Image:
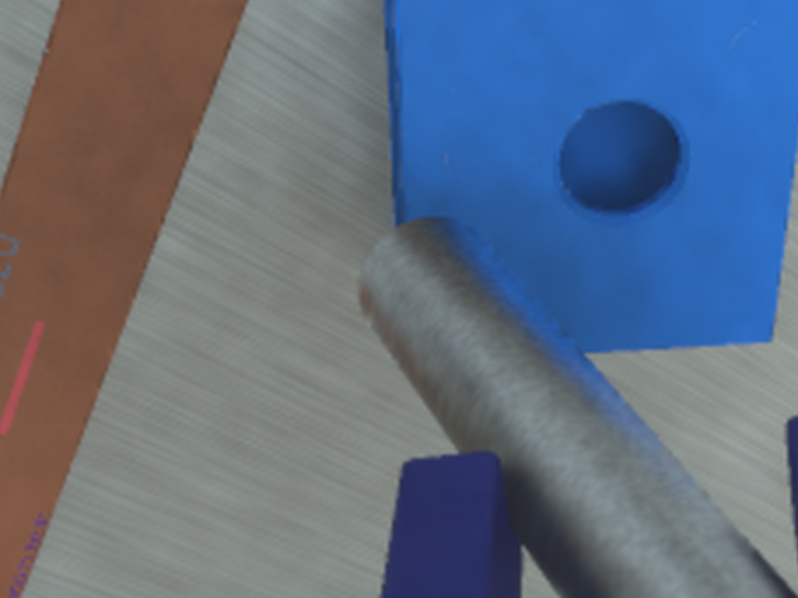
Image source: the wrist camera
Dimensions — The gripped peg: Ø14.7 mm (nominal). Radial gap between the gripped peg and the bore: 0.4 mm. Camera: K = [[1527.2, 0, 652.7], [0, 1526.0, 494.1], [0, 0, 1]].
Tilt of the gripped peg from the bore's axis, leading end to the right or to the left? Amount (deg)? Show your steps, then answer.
Leading end at (420, 273)
50 mm back along its center line: (634, 546)
If it were straight, that would be at (475, 593)
The difference has a component of 163.8 px to the right
At about 12.5 px/mm, that's 163.8 / 12.5 = 13.1 mm
Its tail end leans asin(13.1 / 50) = 15° that way, so its leading end points to the left
Answer: 15 degrees left
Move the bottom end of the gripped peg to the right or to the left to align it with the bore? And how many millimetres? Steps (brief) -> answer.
Leading end at (420, 273), bore at (621, 163)
Gap along the axis ≈ 29.7 mm
Pushed straight in, it lands at (397, 146)
Its miss has a component of 209.5 px to the left
Scale that way ≈ 8.25 px/mm
Offset = 209.5 / 8.25 = 25.4 mm
Answer: 25.4 mm right
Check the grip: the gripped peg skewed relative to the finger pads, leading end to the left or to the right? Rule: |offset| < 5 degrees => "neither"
left
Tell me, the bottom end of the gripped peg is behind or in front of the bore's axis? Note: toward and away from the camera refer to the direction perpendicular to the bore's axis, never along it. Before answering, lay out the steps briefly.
Leading end at (420, 273), bore at (621, 163)
Gap along the axis ≈ 29.7 mm
Pushed straight in, it lands at (397, 146)
Its miss has a component of 79.3 px toward the viewer
Scale that way ≈ 7.54 px/mm
Offset = 79.3 / 7.54 = 10.5 mm
Answer: in front
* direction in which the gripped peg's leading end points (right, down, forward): [-0.45, -0.55, 0.70]
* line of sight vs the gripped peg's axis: 33 degrees
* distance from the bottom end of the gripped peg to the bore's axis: 27.5 mm
